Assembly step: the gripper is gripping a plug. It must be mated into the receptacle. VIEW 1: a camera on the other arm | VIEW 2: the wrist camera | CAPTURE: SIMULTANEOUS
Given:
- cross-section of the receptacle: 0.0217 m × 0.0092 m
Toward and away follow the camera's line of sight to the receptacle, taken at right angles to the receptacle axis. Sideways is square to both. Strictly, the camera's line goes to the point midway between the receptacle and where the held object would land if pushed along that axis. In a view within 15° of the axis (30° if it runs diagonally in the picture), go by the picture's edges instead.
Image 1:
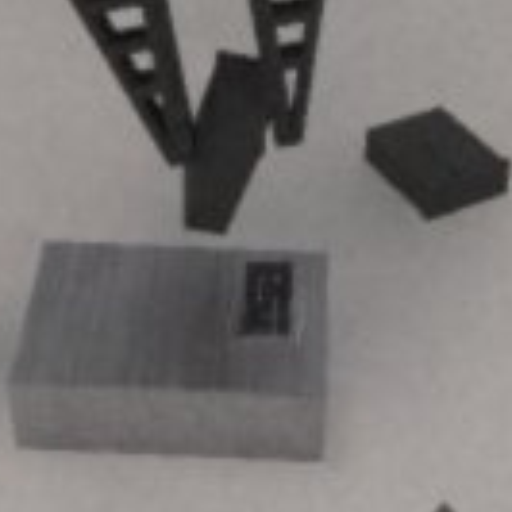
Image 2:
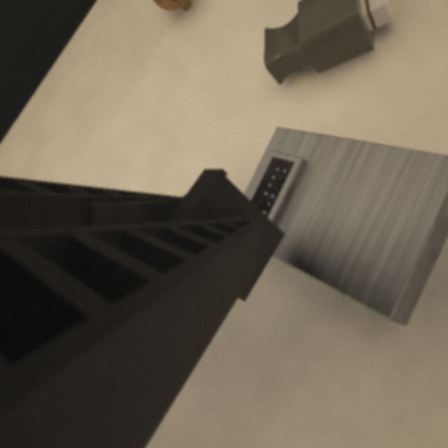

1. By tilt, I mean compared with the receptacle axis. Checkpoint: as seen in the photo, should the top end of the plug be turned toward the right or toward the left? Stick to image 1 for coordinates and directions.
left

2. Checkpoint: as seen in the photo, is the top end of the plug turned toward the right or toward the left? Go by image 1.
right

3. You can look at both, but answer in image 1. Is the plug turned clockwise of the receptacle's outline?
No.

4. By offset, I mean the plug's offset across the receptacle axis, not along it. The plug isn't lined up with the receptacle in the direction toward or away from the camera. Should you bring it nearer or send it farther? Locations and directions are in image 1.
Nearer

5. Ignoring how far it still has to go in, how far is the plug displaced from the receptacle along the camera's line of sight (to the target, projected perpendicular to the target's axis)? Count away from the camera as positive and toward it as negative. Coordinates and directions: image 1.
+23.1 mm

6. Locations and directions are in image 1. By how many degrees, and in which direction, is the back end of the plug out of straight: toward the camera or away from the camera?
15°, toward the camera

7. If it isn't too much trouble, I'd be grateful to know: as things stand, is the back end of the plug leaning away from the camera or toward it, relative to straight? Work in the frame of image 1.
Toward

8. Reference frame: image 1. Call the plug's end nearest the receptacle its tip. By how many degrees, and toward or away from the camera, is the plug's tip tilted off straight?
15 degrees, away from the camera.

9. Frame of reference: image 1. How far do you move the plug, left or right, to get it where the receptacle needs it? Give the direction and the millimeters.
12.2 mm right

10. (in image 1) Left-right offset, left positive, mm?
12.2 mm

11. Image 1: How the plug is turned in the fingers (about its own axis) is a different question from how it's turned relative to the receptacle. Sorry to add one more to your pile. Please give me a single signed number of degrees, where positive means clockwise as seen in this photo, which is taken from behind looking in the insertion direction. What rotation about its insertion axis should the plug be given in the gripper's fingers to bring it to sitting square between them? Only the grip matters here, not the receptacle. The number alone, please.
-6

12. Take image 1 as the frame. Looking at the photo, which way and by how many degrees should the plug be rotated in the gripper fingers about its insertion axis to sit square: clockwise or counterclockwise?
counterclockwise, 6°

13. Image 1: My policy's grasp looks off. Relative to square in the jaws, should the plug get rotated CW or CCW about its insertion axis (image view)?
CCW
